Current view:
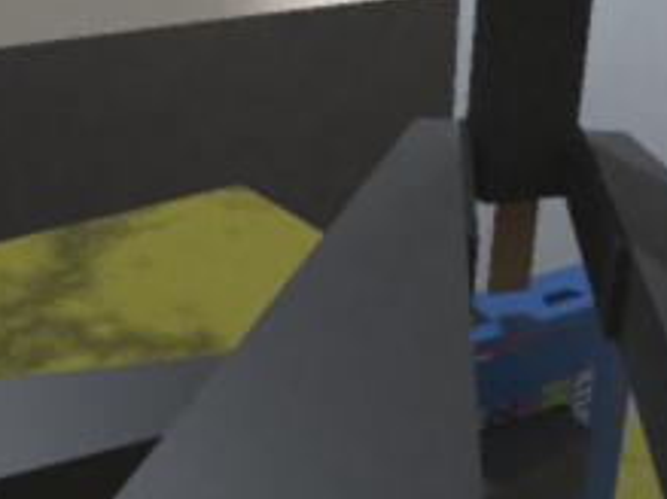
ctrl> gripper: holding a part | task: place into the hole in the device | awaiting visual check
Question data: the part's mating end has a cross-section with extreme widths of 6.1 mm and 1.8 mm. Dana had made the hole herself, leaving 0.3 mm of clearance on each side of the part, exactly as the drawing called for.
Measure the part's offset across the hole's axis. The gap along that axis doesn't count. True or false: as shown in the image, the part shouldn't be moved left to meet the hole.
True
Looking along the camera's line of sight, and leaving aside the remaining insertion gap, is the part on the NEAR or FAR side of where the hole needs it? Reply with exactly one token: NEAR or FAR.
NEAR
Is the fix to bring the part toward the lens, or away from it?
Away from the lens, 5.0 mm.
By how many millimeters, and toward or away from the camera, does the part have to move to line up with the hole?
5.0 mm away from the camera.
